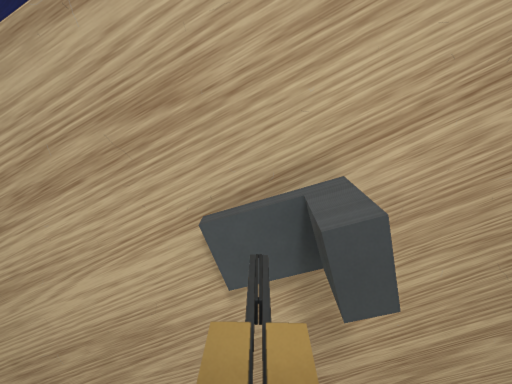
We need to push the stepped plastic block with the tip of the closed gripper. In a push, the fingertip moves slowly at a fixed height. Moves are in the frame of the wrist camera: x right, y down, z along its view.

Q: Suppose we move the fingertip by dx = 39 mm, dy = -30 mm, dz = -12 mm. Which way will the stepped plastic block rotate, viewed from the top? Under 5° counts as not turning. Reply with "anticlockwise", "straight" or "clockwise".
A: clockwise
